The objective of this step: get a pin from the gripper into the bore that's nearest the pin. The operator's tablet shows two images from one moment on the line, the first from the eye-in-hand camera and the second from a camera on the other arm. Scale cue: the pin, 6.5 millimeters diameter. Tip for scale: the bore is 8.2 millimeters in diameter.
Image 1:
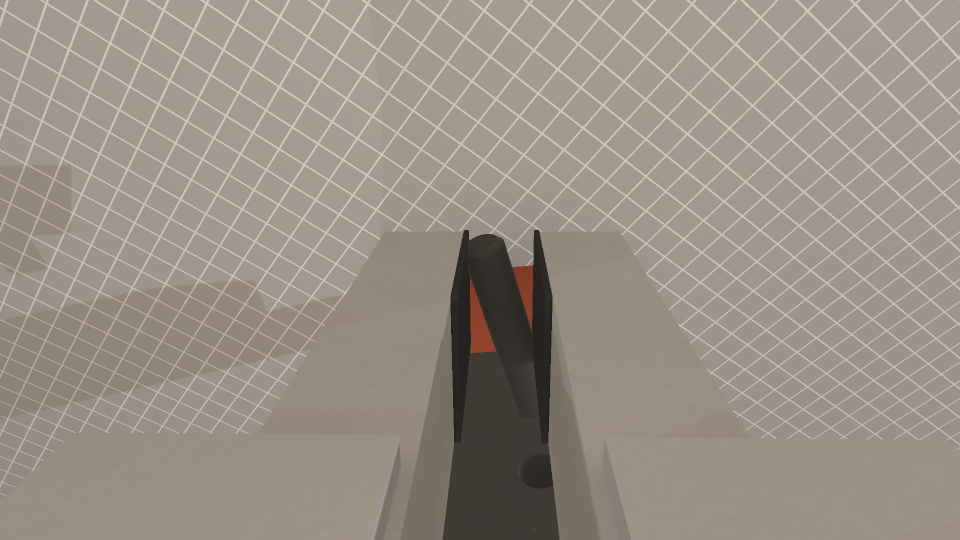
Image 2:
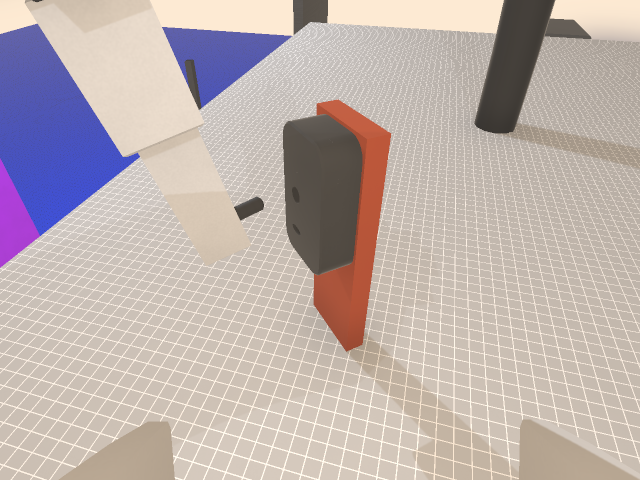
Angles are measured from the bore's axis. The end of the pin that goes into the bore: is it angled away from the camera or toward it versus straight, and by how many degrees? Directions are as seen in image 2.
Away from the camera, 7°
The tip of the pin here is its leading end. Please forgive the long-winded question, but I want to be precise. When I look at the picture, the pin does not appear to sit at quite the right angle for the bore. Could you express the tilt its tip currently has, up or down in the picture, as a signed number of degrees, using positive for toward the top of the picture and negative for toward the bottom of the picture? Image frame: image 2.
+10°
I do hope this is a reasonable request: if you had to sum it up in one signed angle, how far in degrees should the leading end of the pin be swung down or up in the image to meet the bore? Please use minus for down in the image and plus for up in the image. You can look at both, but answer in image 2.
-10°
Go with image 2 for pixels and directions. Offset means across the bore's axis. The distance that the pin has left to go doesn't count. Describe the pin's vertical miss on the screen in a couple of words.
Too far up
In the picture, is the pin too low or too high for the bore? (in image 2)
It's too high in the picture.
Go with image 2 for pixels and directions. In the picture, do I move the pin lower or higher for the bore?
Move it lower in the picture.
